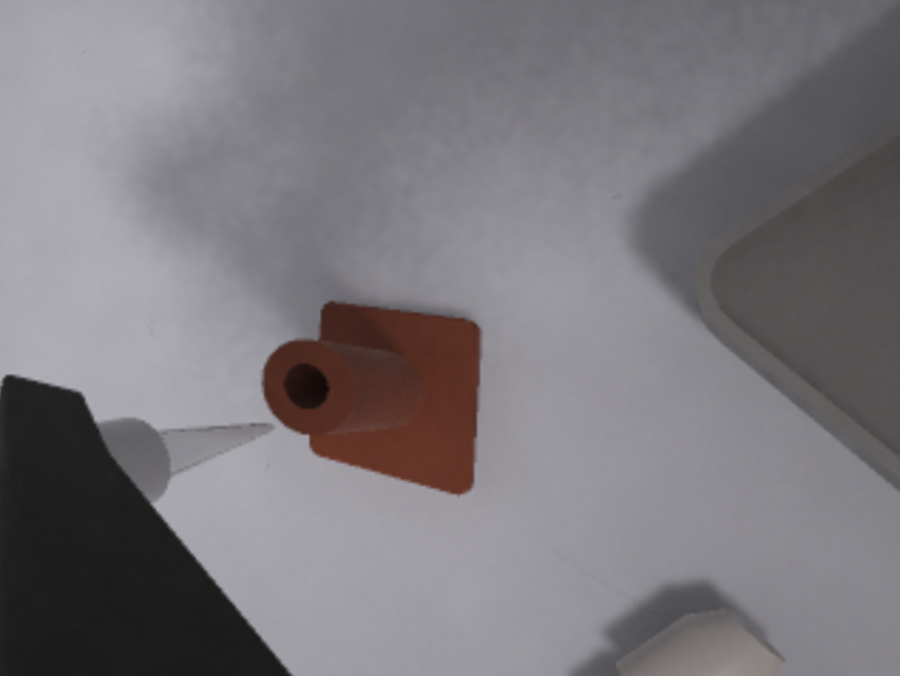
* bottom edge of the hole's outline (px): (309, 409)
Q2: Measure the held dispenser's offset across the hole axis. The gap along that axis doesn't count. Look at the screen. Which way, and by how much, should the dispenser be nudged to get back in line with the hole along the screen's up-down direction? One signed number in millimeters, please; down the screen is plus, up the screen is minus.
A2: -8.3 mm
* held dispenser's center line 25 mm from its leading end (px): (218, 440)
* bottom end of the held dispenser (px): (270, 426)
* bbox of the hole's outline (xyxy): [284, 363, 328, 409]
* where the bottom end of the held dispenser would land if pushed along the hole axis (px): (290, 425)
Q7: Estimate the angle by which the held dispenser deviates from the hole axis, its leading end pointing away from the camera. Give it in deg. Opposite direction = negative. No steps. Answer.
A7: +1
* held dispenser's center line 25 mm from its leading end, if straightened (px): (215, 430)
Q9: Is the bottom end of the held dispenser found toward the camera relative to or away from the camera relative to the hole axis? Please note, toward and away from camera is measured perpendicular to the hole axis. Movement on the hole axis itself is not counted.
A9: away
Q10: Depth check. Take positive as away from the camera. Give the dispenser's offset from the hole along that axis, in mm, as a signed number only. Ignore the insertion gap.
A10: +4.9
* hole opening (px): (306, 386)
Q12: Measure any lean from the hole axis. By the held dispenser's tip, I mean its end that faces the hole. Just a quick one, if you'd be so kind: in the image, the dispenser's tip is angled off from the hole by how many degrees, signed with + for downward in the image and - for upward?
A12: -4°
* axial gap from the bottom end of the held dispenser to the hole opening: 10.2 mm
